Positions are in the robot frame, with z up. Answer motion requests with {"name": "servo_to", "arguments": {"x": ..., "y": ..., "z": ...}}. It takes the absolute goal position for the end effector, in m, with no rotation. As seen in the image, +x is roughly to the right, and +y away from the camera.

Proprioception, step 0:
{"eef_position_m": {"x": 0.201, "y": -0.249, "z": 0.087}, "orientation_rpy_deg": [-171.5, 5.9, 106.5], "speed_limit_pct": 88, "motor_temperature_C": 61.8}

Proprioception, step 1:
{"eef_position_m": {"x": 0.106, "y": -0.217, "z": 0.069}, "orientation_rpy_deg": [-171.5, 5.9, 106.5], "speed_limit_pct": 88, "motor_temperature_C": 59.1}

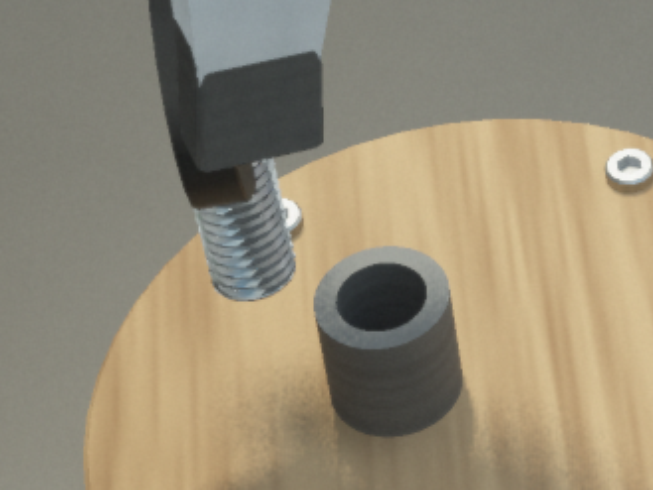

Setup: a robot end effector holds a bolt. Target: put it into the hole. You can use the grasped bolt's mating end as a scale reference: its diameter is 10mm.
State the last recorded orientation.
[-171.5, 5.9, 106.5]

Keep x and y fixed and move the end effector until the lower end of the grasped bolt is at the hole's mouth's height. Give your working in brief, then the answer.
Now at {"x": 0.106, "y": -0.217, "z": 0.069}
Move by {"x": 0.000, "y": 0.000, "z": -0.015}
x: 0.106 + 0.000 = 0.106
y: -0.217 + 0.000 = -0.217
z: 0.069 - 0.015 = 0.054
Final answer: {"name": "servo_to", "arguments": {"x": 0.106, "y": -0.217, "z": 0.054}}

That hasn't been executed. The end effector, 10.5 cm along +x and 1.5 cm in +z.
{"name": "servo_to", "arguments": {"x": 0.211, "y": -0.217, "z": 0.084}}

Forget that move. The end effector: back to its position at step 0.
{"name": "servo_to", "arguments": {"x": 0.201, "y": -0.249, "z": 0.087}}
